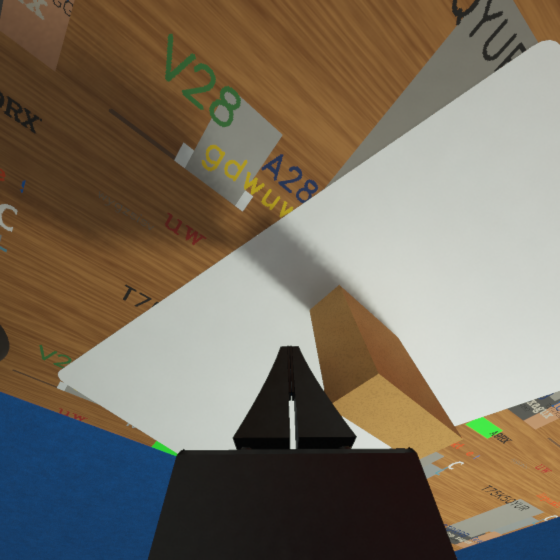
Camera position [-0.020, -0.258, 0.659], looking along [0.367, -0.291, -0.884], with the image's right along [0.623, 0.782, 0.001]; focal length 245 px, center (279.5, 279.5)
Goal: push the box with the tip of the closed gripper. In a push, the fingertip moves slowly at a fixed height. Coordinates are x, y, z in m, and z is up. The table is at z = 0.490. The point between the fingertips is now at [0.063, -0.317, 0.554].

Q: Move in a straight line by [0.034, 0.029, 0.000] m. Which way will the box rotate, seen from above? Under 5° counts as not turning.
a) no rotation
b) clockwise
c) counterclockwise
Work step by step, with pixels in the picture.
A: The push goes from [289, 349] to [363, 360].
In the picture, it goes mostly right.
The center of mass is at [372, 363]. Projected to the push's height, it's at [382, 387].
The push's line passes above the center of mass.
Pushing right, above the center of mass, turns it clockwise.
Answer: b
